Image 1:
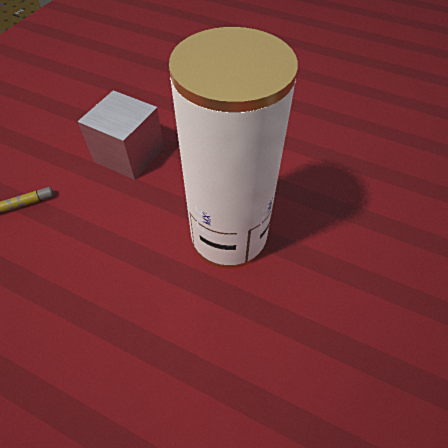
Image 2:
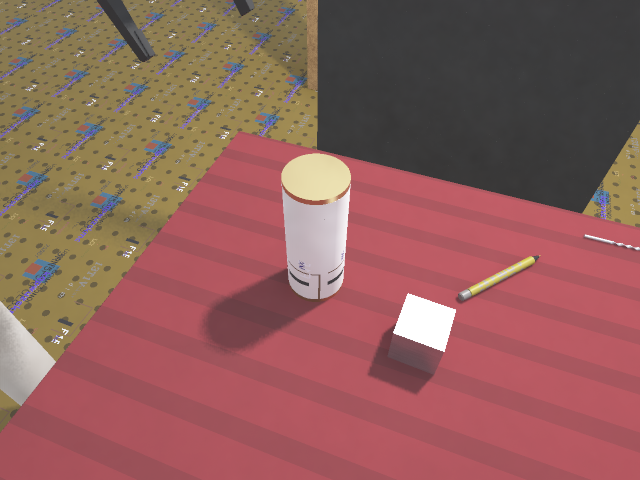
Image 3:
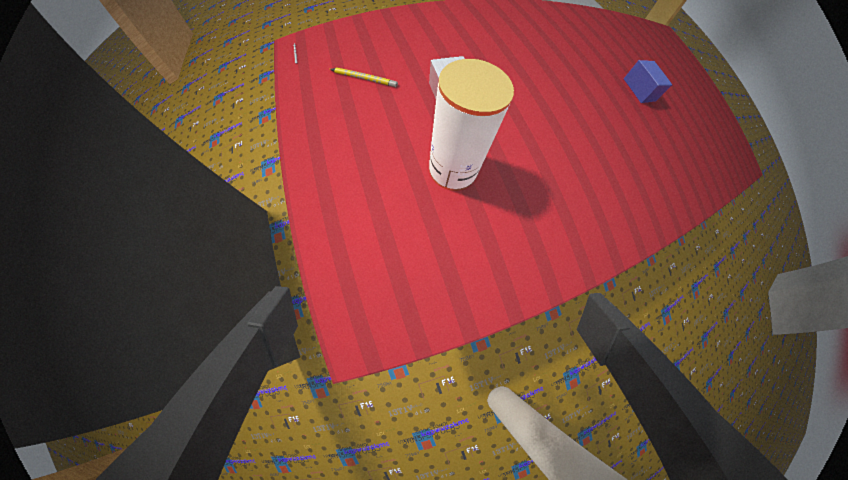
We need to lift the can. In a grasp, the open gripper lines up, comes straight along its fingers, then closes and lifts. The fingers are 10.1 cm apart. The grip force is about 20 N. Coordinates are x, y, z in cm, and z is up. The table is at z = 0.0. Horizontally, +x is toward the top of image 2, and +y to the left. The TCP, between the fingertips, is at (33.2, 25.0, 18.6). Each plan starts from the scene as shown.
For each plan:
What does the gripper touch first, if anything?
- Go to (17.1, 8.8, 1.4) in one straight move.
The can
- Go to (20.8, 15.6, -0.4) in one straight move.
The can
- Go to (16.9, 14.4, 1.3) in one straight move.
The can
